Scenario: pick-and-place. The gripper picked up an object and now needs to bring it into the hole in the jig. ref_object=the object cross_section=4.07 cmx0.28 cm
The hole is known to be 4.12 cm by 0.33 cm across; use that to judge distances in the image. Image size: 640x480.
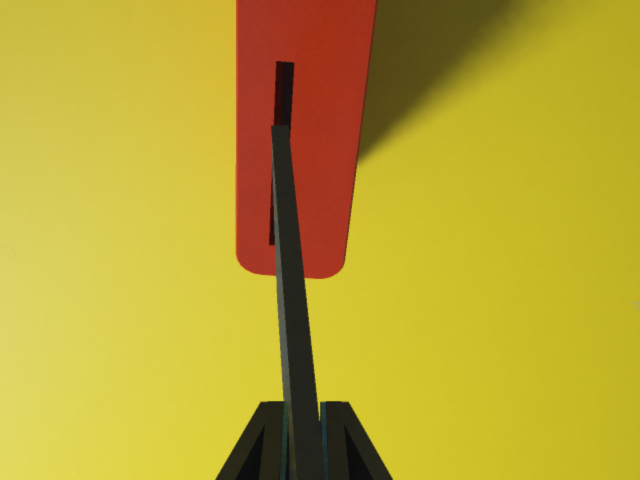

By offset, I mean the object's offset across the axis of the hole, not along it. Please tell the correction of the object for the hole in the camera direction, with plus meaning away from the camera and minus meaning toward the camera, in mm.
-2.6 mm
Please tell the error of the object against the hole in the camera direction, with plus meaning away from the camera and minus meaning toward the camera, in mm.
+2.6 mm
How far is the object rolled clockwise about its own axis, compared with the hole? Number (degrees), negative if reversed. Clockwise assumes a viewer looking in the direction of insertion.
-3
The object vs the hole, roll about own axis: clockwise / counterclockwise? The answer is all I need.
counterclockwise
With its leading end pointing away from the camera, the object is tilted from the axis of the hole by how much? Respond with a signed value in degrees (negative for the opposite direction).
-5
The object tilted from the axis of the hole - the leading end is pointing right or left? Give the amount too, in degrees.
left, 7°
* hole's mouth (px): [280, 162]
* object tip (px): [281, 220]
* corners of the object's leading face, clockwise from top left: [270, 125], [288, 124], [290, 297], [276, 297]
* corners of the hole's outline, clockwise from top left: [276, 60], [294, 62], [284, 246], [268, 245]
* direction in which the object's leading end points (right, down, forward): [-0.09, -0.68, 0.73]
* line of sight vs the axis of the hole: 31°
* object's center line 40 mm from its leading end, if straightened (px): [261, 396]
